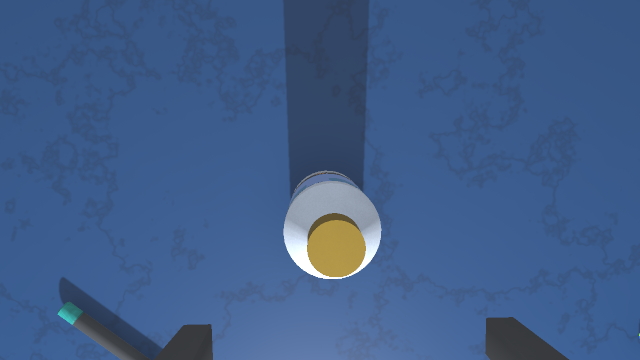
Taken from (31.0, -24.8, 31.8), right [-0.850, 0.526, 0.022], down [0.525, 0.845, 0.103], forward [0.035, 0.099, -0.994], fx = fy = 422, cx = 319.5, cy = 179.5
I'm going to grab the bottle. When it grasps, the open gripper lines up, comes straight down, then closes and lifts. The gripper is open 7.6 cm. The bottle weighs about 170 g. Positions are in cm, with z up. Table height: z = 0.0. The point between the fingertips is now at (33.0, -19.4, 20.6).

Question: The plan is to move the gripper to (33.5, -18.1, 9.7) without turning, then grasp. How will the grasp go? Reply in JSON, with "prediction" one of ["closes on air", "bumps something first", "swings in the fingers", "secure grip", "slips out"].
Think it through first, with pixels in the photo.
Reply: Open fingertips: (266, 267) and (407, 264)
Their height above the table: 9.7 cm
Way in: clear.
The fingers overlap it by 2.5 cm from their tips.
They meet a corner or a slope.
That's too steep for friction to hold.
Answer: {"prediction": "slips out"}
